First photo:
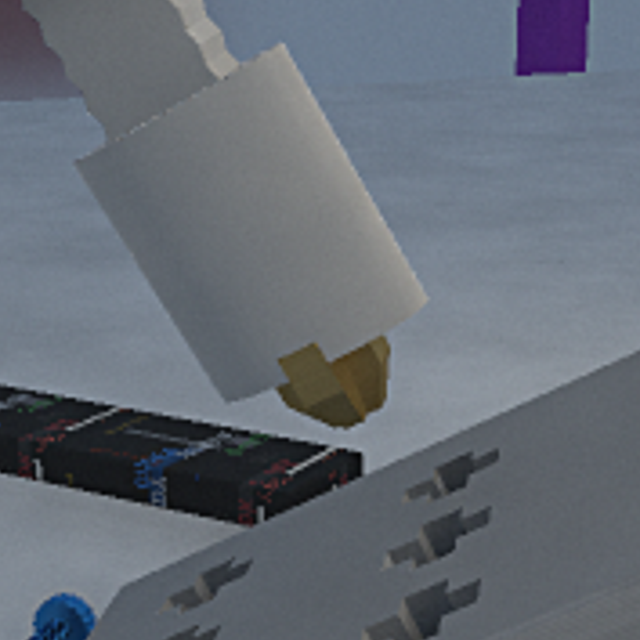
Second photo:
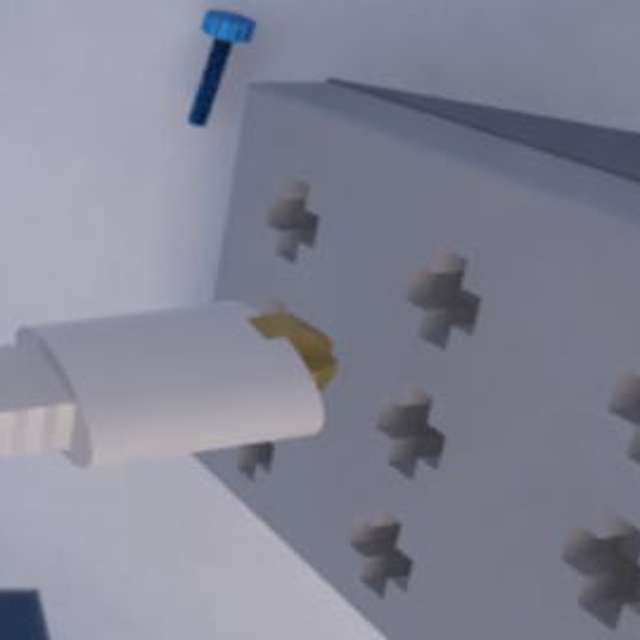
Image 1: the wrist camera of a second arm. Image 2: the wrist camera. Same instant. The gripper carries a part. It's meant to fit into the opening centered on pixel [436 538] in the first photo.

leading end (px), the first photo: (361,414)
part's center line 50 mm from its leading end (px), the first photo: (138,44)
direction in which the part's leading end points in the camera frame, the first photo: [0.49, 0.81, 0.32]
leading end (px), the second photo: (323,356)
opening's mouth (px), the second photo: (409,431)
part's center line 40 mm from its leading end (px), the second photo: (67,391)
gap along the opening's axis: 14.7 mm
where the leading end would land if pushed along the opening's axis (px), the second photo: (408,349)
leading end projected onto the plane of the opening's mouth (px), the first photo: (415,515)
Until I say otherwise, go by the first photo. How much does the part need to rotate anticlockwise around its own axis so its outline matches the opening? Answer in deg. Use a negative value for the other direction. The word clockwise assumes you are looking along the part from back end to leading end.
9
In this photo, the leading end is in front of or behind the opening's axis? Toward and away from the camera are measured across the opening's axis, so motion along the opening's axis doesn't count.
behind
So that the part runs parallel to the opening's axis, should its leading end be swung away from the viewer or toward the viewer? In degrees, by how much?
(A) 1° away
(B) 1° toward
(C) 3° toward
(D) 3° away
C
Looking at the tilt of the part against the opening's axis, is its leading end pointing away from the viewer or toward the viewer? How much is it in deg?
away, 3°
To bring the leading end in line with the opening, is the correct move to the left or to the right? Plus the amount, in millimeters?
right, 0.9 mm
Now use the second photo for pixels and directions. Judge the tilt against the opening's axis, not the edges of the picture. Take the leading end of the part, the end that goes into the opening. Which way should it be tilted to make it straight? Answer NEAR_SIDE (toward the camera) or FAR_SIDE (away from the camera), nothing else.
FAR_SIDE
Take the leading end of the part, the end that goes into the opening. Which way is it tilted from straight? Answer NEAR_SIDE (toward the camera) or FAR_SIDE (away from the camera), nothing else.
NEAR_SIDE
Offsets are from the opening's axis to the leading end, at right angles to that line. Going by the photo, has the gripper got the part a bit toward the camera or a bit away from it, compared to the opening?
A bit toward the camera, 2.3 mm.
